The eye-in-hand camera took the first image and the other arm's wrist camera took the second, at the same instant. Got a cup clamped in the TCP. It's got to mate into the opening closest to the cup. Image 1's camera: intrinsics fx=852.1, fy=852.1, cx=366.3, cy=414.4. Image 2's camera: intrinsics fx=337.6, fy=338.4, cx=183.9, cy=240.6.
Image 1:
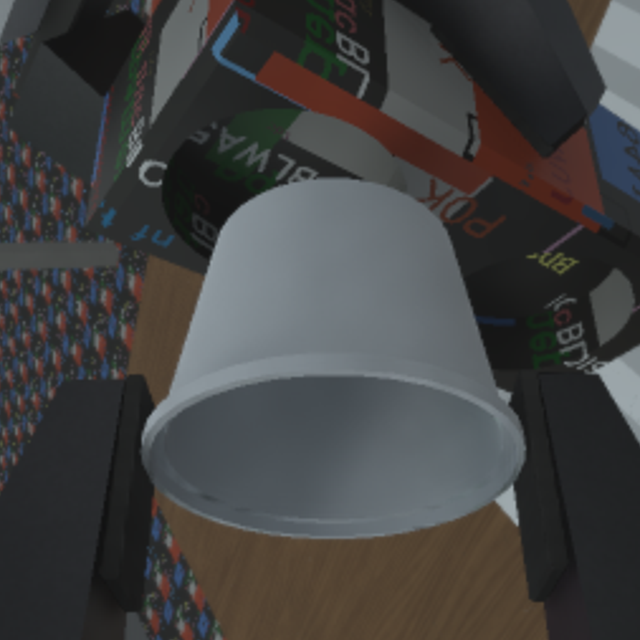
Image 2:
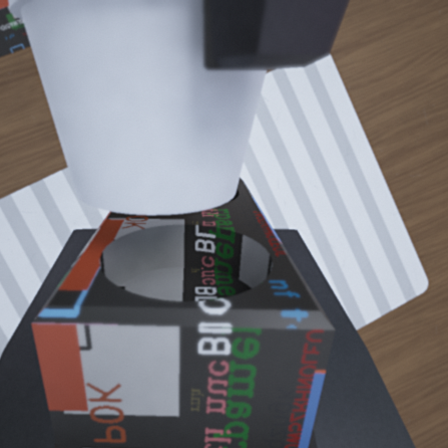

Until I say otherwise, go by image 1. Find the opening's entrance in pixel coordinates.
x=286, y=205

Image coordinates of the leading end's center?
x=334, y=264

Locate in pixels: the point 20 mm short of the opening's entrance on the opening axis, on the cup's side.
x=285, y=314

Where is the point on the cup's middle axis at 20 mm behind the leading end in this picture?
x=334, y=386

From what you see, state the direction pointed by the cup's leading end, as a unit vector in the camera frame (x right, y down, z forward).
[-0.02, -0.87, 0.49]

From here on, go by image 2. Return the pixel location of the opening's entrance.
x=185, y=254

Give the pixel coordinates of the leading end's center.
x=157, y=188

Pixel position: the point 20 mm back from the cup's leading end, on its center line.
x=155, y=84

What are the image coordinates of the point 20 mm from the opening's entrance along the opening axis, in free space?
x=187, y=161

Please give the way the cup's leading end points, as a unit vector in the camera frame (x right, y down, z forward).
[-0.01, 0.91, 0.41]

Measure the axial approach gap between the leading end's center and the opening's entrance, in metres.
0.013

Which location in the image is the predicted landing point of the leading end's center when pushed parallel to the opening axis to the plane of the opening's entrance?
x=158, y=245

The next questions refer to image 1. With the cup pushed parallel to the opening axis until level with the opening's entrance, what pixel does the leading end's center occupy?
x=333, y=192

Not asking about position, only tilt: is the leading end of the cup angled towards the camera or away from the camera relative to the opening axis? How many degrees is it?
0°

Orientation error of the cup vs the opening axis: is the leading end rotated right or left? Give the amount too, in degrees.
1° right

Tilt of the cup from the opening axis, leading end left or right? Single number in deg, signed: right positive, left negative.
1

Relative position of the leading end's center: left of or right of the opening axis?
Right

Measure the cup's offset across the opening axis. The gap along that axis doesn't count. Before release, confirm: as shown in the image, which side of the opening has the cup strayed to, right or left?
Right

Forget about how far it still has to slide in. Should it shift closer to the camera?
No

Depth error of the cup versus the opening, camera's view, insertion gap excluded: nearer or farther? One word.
nearer
